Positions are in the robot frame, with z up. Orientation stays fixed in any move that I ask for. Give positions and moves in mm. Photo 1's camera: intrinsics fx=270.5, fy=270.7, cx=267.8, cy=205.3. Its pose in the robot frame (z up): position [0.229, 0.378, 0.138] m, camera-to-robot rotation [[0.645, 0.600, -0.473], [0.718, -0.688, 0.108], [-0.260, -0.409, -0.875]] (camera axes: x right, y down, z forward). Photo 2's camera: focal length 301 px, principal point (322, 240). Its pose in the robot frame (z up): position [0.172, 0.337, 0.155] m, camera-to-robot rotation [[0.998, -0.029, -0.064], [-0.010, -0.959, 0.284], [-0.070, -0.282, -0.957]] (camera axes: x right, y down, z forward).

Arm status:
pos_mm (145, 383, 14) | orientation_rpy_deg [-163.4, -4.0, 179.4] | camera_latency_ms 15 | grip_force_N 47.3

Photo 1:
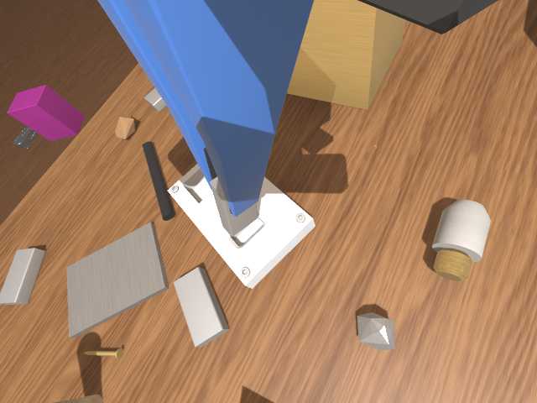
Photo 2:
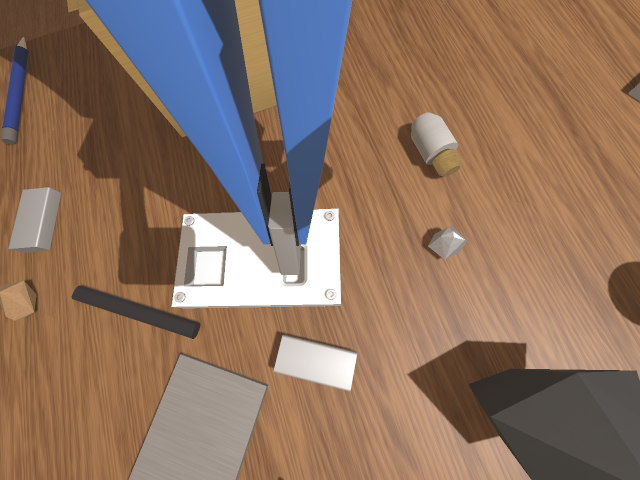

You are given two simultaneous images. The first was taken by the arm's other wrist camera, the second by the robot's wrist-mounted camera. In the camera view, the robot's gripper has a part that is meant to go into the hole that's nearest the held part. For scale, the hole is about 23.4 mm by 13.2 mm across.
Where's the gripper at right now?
(145, 383, 14)
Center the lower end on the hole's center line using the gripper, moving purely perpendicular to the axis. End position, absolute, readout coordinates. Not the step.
(144, 383, 14)
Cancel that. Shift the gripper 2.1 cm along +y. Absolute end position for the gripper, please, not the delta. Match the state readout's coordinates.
(145, 404, 14)
